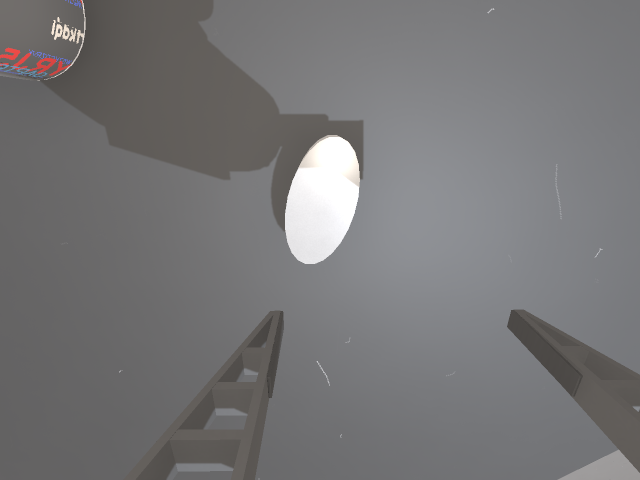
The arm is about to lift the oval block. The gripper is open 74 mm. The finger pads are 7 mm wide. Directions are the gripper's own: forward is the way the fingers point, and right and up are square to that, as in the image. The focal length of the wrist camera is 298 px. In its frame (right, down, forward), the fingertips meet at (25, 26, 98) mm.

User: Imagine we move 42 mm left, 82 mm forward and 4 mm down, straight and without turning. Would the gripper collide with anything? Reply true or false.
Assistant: false

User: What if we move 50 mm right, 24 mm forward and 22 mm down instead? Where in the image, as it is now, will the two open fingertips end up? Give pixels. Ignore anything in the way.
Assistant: (409, 327) and (581, 326)

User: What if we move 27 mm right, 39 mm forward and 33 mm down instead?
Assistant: (351, 326) and (502, 326)

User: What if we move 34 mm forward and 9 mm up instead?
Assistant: (291, 252) and (465, 251)

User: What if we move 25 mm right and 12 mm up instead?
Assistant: (361, 287) and (596, 286)
